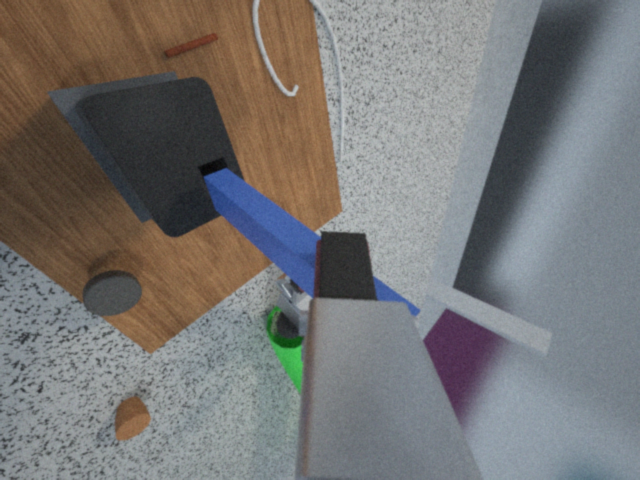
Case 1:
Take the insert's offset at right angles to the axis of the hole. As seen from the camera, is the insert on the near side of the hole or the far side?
near
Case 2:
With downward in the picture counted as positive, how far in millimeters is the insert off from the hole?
+3.6 mm
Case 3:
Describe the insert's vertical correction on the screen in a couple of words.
Move it up
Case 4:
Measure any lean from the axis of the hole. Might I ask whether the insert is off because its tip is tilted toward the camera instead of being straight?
Yes
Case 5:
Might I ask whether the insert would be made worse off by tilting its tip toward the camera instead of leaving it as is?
Yes
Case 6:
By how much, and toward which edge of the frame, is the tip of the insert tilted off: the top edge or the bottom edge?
9° toward the top edge
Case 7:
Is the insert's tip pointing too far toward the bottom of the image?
No
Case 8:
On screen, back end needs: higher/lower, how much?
Higher, 9°
